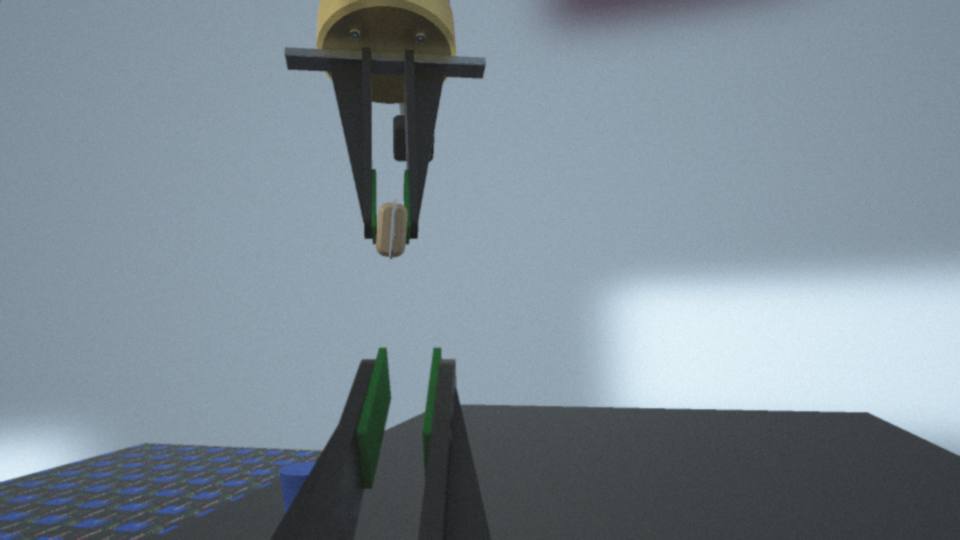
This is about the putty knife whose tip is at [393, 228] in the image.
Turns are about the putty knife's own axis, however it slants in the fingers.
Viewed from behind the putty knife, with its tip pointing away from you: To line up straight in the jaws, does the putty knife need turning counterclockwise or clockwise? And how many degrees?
4.8° clockwise
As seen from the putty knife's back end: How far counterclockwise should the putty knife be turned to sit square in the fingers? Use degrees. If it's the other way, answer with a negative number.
-4.8
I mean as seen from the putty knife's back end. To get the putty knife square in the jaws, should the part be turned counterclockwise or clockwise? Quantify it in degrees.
4.8° clockwise
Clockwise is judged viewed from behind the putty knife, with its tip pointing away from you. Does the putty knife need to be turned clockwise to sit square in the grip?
yes
